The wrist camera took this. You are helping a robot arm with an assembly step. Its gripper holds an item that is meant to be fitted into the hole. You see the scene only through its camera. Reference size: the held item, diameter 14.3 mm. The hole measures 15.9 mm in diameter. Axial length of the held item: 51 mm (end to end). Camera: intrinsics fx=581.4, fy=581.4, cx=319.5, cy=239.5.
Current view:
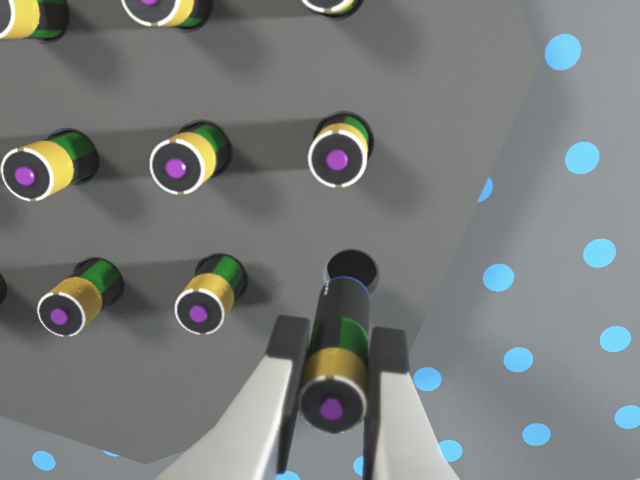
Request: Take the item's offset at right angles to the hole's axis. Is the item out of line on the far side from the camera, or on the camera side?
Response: On the far side from the camera, 1 mm.
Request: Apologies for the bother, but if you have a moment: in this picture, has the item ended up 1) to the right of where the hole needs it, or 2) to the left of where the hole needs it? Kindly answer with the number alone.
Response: 2
